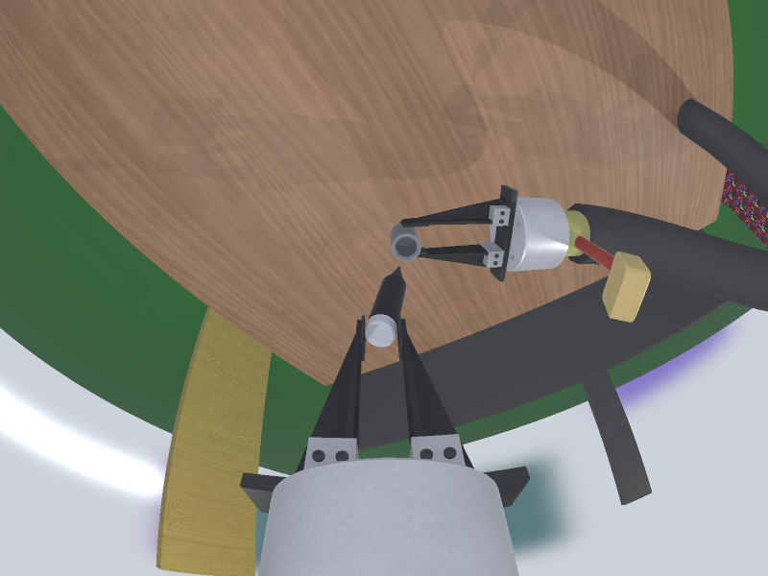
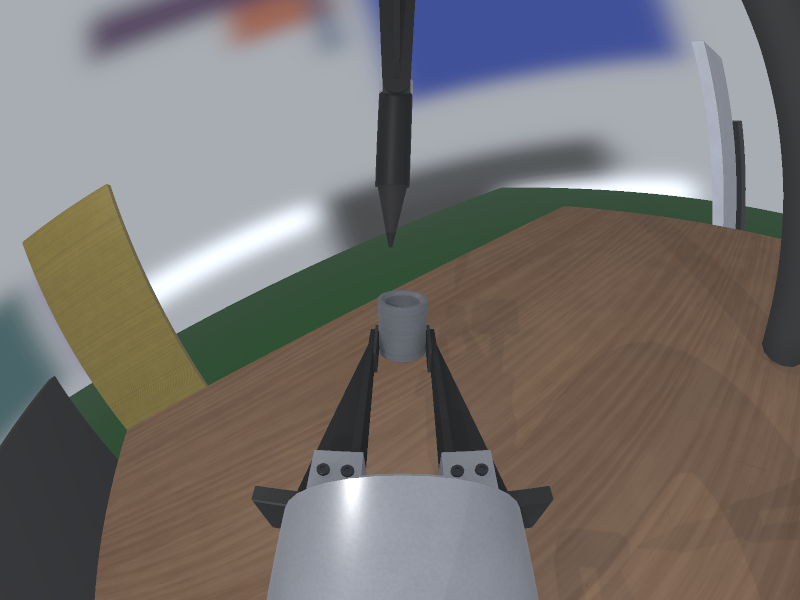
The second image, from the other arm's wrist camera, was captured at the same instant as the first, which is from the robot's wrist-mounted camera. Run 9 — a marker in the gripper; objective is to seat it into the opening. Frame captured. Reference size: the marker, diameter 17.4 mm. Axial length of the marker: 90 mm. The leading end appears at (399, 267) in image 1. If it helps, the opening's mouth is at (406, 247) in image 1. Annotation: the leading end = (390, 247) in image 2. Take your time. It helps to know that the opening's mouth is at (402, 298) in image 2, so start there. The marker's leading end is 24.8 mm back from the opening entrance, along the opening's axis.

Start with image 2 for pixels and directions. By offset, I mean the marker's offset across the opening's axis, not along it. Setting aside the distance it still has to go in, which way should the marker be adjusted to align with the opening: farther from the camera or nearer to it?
Nearer
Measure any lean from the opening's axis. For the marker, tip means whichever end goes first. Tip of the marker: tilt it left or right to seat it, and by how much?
Right by 2°
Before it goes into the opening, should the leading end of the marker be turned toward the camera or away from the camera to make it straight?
away
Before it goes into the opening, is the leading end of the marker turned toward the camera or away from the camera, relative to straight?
toward
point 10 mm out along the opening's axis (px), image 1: (407, 252)
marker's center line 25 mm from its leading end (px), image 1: (395, 281)
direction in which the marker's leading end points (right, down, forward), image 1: [0.15, -0.47, 0.87]
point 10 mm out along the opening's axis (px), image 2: (402, 279)
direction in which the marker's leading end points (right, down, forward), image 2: [-0.03, 0.98, 0.22]
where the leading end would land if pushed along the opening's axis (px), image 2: (390, 293)
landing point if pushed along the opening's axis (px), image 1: (397, 254)
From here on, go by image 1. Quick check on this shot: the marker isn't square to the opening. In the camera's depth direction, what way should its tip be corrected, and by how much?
Toward the camera, 3°
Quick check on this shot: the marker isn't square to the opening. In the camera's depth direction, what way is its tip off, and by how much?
Away from the camera, 3°
